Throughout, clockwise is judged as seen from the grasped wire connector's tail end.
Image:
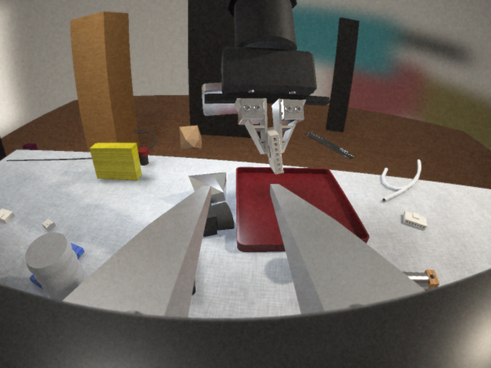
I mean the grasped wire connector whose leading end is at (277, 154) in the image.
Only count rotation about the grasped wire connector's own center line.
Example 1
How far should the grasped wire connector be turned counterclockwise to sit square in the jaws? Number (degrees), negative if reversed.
+11
